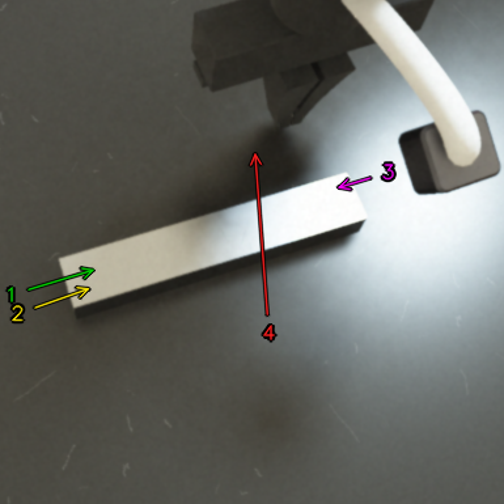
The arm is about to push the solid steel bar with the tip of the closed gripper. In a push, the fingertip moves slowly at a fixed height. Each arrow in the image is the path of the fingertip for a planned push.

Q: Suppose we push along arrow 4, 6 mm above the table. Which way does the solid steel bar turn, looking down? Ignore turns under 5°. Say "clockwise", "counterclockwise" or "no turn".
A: counterclockwise
